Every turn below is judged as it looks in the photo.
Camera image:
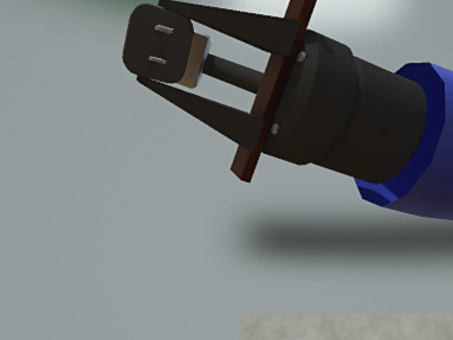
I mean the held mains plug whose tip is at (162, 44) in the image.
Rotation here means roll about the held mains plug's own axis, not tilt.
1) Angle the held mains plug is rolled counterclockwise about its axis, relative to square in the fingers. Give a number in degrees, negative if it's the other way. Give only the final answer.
4
